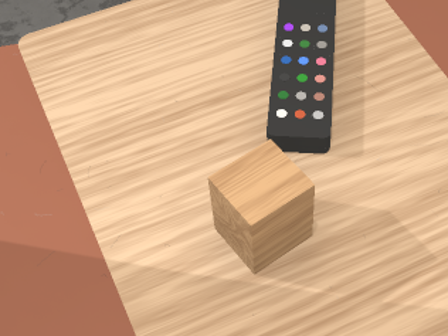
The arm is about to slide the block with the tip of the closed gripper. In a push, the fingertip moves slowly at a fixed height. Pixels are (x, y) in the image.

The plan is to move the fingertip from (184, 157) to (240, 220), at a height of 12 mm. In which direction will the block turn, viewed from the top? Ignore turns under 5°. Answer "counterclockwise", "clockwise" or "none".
counterclockwise
